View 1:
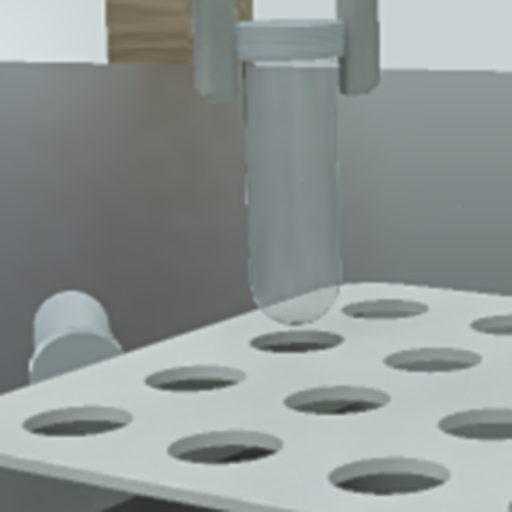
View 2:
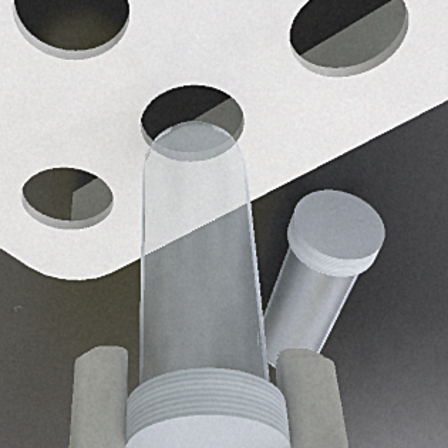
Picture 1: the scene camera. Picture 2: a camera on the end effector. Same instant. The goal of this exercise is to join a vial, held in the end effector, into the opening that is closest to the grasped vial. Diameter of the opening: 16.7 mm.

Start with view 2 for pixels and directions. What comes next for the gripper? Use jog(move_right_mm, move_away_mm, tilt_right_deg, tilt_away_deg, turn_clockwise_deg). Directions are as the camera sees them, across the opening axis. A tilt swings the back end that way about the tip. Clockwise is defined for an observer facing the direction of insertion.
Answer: jog(0.0, 0.1, 0, 0, 0)
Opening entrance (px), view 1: [296, 341]
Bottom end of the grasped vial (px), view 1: [296, 323]
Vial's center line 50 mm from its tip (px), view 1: [288, 37]
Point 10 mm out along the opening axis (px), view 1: [295, 285]
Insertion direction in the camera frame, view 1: [0.02, 0.99, 0.11]
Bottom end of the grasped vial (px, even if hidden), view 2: [192, 138]
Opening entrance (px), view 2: [192, 125]
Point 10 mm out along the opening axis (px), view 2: [194, 169]
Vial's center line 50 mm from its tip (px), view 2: [206, 433]
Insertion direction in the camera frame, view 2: [0.03, -0.75, 0.66]
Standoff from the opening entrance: 3.2 mm
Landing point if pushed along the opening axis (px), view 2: [191, 124]
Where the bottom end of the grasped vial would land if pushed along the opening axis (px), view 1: [297, 341]
